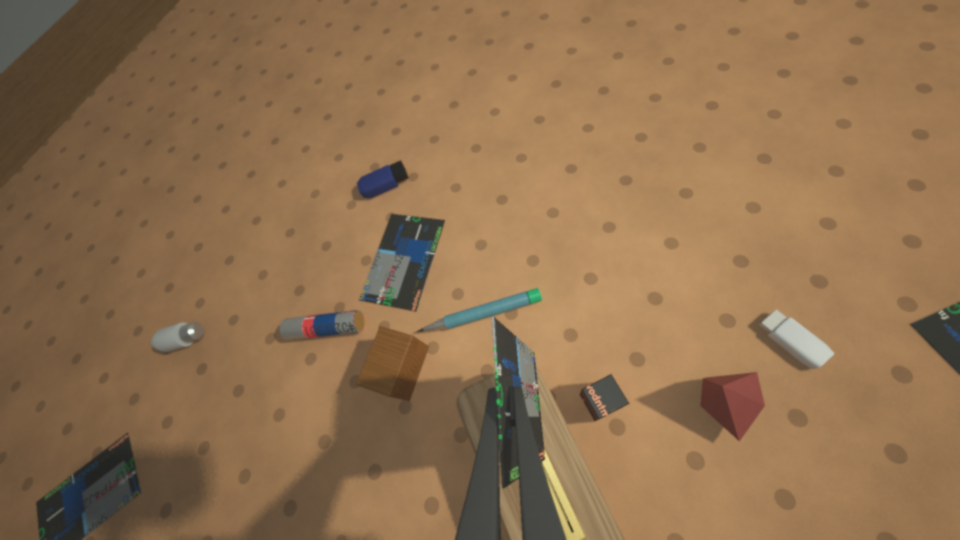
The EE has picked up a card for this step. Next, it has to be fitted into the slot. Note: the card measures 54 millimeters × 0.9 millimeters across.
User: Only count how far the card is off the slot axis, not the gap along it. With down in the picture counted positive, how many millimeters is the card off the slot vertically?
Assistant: -35.2 mm

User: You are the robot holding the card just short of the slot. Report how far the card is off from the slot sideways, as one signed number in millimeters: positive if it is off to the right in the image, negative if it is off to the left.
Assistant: -2.4 mm

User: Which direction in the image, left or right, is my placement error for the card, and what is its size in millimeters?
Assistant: Left, 2.4 mm

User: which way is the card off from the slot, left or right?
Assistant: left

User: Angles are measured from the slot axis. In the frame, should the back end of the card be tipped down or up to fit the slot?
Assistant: up

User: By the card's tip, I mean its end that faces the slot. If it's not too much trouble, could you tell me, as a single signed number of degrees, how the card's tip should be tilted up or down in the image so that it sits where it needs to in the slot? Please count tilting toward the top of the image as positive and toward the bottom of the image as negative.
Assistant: -4°

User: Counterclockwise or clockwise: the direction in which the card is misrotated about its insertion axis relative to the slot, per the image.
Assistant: clockwise

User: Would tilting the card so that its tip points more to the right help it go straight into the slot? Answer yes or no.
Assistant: no

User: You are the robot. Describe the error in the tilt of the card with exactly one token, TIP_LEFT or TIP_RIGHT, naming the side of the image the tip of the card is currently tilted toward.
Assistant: TIP_RIGHT
